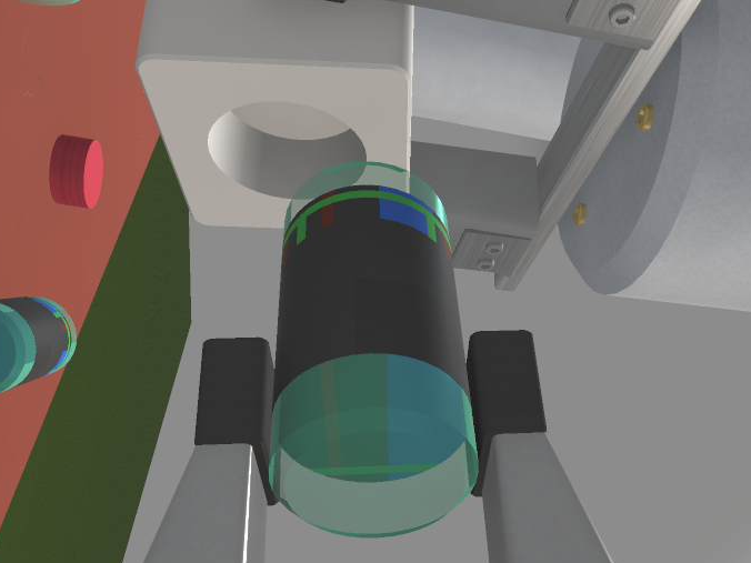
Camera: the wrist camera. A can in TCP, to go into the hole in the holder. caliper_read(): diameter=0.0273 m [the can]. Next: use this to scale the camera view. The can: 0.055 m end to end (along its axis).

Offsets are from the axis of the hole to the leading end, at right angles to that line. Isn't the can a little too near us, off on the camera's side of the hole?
Yes
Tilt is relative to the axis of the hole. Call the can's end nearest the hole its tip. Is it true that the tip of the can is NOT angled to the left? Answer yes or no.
no
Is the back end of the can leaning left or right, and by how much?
Right, 1.8°
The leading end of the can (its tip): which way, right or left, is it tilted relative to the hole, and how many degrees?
Left, 1.8°
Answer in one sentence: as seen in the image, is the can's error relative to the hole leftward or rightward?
Its error is rightward.
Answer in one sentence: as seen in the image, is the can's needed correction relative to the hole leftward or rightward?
Its needed correction is leftward.
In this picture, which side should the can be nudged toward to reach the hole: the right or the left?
It should be nudged toward the left.
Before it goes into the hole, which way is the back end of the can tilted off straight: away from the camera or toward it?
The back end is tilted 20.3° toward the camera.
